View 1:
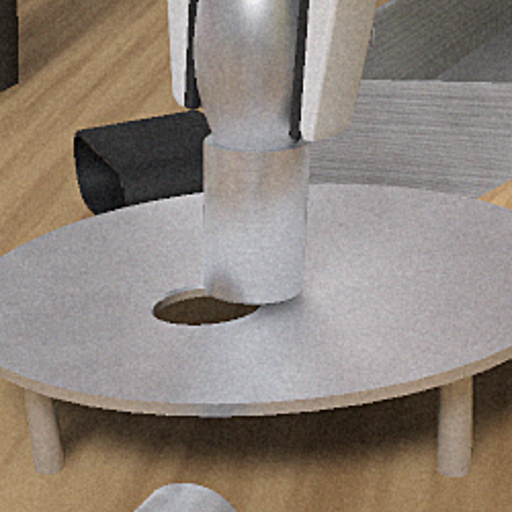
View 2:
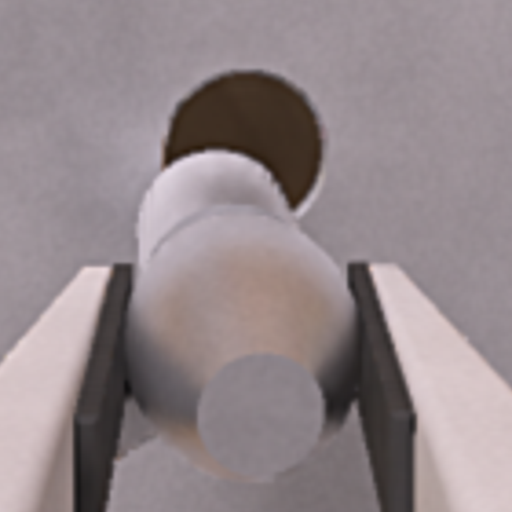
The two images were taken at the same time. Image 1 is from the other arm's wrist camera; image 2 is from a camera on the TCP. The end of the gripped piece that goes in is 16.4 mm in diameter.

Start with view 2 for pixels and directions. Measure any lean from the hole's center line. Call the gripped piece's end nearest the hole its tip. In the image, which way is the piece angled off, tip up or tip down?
Tip up
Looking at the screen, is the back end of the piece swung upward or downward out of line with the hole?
downward
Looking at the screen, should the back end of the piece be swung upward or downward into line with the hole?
upward
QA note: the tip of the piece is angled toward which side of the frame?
Right
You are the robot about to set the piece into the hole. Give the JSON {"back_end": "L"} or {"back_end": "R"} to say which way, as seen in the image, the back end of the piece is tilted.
{"back_end": "L"}
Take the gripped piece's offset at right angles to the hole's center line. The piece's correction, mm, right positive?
3.5 mm
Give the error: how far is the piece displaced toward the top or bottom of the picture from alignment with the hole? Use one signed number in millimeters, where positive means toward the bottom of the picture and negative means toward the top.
+7.5 mm
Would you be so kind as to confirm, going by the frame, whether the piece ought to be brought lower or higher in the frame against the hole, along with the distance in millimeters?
Higher, 7.5 mm
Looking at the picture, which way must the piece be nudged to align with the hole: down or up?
Up
